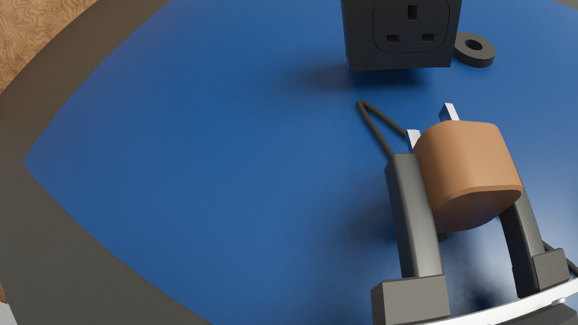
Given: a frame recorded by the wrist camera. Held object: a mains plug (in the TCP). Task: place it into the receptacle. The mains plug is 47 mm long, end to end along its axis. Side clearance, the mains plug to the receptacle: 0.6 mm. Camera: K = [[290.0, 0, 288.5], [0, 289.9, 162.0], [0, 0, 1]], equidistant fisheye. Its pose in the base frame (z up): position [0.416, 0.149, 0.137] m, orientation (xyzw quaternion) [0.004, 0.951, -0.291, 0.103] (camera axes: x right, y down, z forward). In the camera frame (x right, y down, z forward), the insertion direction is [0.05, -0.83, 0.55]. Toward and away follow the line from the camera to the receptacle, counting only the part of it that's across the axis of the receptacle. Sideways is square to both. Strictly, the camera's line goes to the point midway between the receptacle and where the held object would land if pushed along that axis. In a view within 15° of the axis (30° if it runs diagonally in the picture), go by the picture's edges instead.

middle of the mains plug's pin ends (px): (438, 119)
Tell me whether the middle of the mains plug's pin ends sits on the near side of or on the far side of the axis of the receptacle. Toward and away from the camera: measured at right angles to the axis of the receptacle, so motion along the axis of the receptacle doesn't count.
far side
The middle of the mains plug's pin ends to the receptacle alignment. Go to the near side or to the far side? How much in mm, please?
near side, 14.5 mm
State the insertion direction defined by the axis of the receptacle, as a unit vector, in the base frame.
[0.00, -1.00, 0.00]
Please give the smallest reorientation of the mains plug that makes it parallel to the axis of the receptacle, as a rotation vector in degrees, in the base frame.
[1, 0, -3]
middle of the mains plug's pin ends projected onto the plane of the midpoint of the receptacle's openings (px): (410, 47)
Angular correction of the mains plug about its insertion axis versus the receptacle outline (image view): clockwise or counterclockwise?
counterclockwise
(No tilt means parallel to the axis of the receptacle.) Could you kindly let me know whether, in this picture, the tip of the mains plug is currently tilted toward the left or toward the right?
The tip is tilted toward the left.
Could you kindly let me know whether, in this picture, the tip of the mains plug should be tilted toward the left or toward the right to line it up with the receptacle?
The tip should be tilted toward the right.
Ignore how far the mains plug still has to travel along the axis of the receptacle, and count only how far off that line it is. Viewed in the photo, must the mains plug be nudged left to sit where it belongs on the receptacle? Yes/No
No
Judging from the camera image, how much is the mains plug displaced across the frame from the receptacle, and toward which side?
7.0 mm toward the left
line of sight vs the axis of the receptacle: 33.3 degrees
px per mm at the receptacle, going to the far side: 1.5
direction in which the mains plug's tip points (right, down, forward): [0.01, -0.84, 0.55]
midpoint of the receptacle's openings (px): (411, 24)
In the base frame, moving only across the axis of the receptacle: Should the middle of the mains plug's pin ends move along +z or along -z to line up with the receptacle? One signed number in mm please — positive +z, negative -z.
+16.1
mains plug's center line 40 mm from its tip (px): (464, 197)
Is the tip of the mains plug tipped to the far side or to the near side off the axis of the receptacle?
near side
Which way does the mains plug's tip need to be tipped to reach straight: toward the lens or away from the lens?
Away from the lens, by 2.2°.
